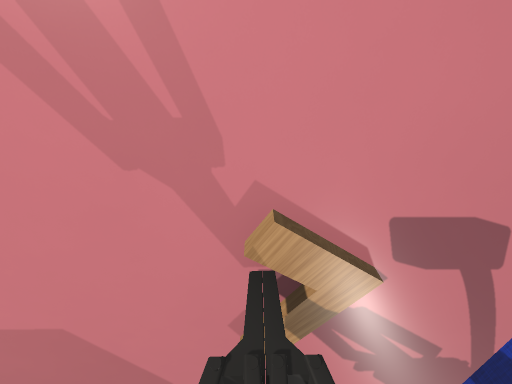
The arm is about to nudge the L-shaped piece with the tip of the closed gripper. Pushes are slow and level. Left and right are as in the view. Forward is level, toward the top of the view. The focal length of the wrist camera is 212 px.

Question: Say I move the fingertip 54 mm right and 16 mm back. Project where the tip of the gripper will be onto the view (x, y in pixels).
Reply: (344, 293)

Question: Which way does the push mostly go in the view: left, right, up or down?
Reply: right

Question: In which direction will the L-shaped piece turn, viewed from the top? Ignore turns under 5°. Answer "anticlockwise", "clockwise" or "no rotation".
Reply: clockwise
